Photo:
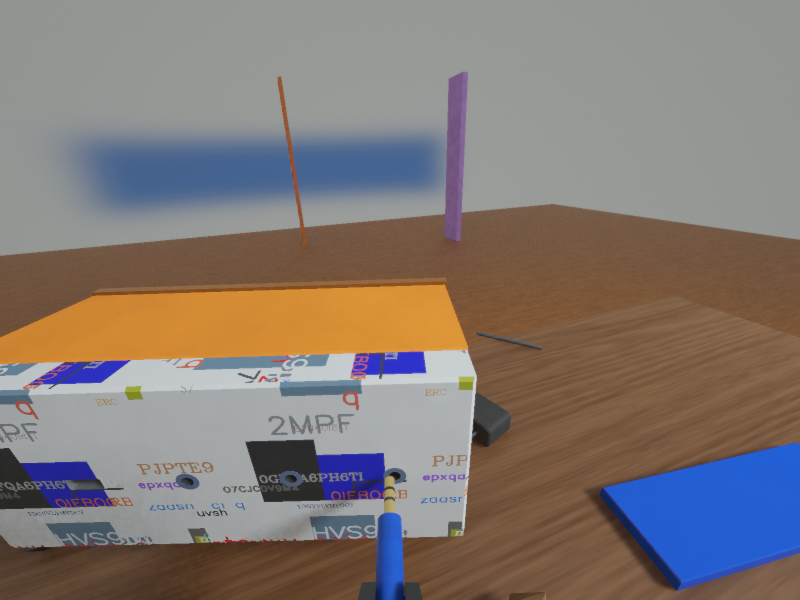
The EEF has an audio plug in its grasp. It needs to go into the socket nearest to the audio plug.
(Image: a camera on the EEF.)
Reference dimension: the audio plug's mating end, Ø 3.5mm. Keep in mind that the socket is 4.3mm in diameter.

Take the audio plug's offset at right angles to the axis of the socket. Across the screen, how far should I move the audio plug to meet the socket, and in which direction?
1.8 mm to the right
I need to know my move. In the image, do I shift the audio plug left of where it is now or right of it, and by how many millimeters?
Right of it, 1.8 mm
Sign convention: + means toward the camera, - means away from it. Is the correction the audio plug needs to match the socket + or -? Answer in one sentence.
The correction is -.
